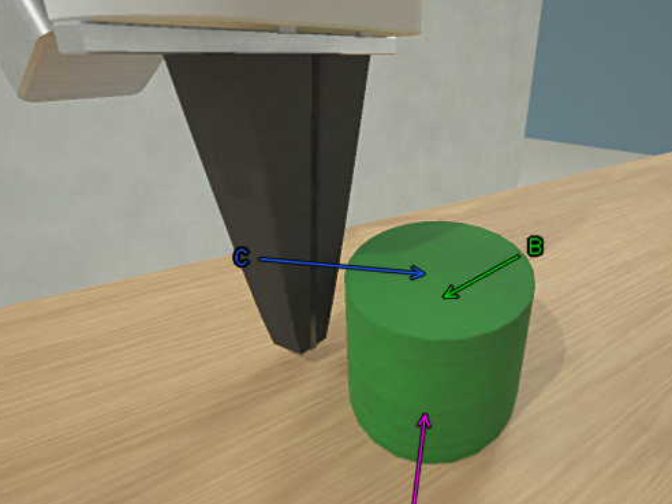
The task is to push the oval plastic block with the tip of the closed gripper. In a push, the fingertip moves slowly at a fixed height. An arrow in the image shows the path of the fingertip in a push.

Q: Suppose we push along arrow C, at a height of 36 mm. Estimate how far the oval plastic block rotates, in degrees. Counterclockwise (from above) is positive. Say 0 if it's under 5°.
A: -22
